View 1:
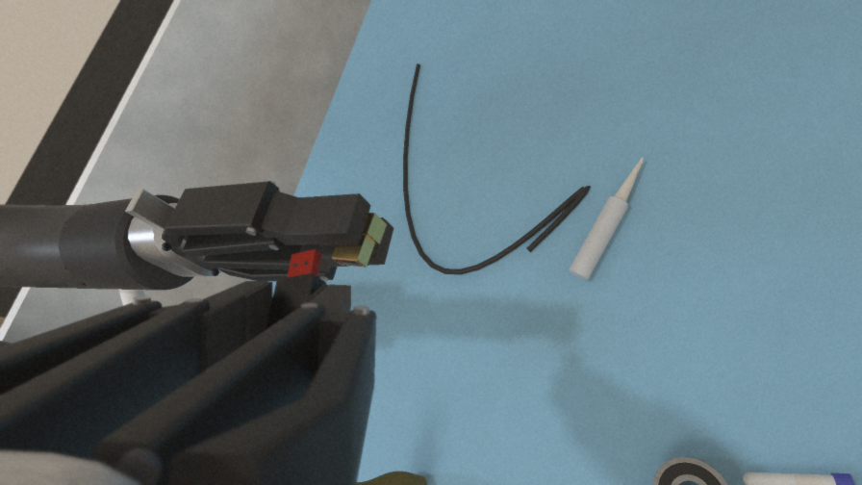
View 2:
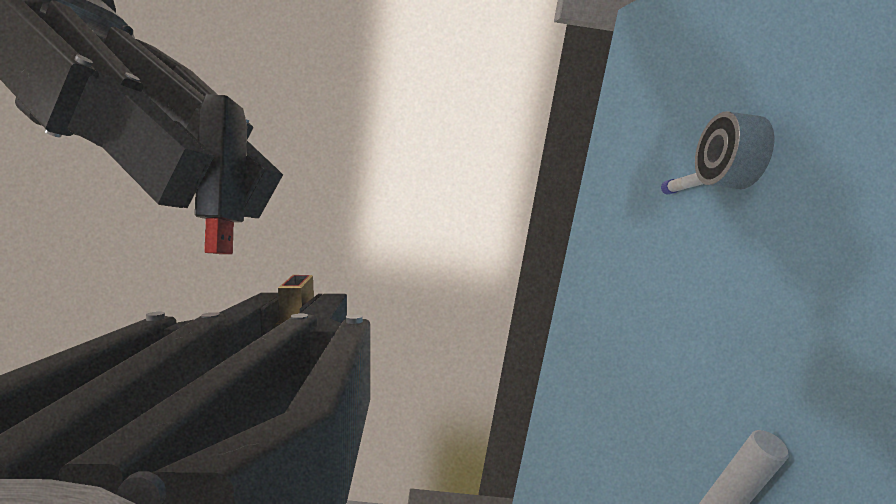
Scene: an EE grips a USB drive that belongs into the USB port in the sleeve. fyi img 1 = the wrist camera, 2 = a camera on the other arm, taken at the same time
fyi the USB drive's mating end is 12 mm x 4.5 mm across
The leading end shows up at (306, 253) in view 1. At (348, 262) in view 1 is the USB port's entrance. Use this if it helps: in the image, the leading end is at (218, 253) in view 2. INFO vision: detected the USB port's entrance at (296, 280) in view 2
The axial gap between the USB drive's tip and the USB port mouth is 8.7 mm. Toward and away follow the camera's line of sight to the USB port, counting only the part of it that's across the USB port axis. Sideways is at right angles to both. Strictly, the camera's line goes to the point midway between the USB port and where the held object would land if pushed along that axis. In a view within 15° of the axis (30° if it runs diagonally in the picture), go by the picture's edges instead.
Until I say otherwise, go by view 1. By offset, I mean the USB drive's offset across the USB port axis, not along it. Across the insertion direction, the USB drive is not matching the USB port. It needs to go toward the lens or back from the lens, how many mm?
Back from the lens, 20.3 mm.
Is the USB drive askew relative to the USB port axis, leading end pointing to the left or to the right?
Left
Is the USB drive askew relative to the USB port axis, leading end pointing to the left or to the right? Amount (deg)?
Left, 11 deg
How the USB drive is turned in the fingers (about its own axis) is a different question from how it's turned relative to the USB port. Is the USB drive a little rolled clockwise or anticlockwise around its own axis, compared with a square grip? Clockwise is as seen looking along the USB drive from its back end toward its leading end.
Anticlockwise
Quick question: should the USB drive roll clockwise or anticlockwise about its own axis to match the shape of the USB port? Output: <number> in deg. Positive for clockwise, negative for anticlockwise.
-1
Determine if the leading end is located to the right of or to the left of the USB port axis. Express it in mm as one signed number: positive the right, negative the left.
-17.8
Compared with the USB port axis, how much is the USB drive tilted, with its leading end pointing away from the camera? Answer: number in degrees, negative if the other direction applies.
+11
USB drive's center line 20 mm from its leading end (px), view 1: (298, 299)
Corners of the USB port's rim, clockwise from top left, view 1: (335, 259), (356, 261), (362, 266), (341, 264)
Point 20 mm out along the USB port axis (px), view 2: (293, 224)
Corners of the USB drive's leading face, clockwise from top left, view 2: (203, 253), (217, 253), (233, 254), (220, 254)
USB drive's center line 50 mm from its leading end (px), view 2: (224, 112)
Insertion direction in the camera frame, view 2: [-0.02, 0.97, 0.22]
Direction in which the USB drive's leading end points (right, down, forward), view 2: [-0.02, 1.00, -0.04]
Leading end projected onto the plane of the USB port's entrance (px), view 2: (221, 277)
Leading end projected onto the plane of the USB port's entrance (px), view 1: (314, 235)
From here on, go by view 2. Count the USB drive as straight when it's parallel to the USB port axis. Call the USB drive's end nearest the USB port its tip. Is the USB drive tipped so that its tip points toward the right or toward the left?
Its tip points toward the left.
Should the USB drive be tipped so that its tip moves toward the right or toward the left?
Its tip should move toward the right.
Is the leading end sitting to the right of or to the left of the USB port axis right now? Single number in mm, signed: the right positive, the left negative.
-24.4
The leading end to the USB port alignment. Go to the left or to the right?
Right
